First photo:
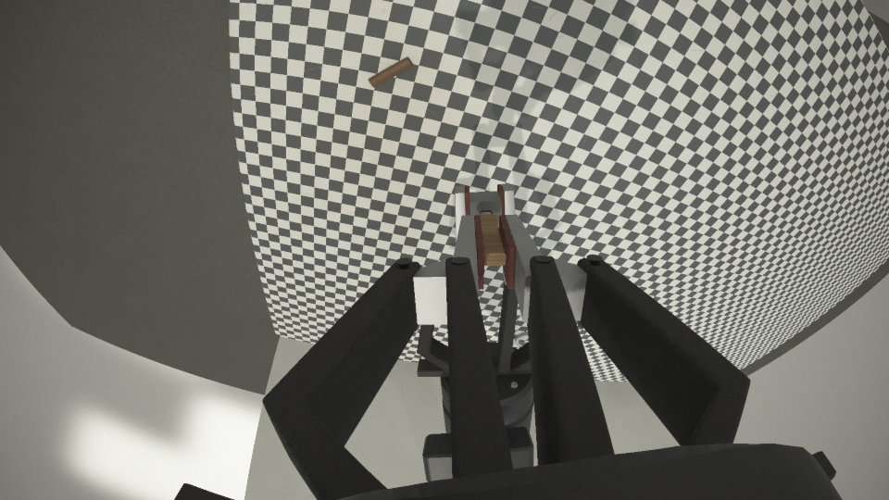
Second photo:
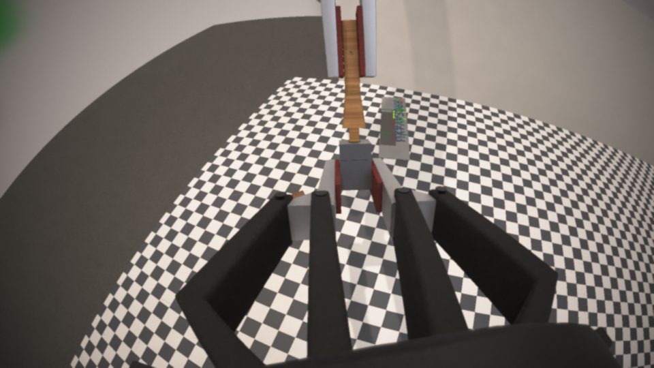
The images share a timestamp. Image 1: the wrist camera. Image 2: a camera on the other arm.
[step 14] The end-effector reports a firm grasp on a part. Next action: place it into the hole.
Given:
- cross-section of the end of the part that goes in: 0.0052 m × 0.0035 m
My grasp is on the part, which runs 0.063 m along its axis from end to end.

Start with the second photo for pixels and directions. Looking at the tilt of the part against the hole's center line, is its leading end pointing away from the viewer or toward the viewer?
Toward
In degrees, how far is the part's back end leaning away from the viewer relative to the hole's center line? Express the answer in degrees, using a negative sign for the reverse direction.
2.0
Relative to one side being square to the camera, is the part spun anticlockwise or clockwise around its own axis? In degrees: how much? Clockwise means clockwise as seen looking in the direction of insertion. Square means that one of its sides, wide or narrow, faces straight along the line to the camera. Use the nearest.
Unclear from this view: somewhere between 35.0° clockwise and 11.0° anticlockwise. A closer look or another angle would help.
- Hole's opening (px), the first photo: [486, 215]
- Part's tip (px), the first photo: [486, 215]
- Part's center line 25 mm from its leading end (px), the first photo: [488, 229]
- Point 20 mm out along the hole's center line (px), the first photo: [488, 227]
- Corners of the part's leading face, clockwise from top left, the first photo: [480, 212], [491, 212], [491, 218], [481, 218]
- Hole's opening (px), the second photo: [354, 141]
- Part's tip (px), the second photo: [354, 141]
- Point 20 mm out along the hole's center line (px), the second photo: [353, 102]
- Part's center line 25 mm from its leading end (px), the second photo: [352, 92]
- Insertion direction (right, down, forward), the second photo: [0.05, 0.95, 0.31]
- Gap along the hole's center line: 0.2 mm
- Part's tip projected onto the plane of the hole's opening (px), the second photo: [354, 141]
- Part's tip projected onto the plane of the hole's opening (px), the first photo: [486, 215]
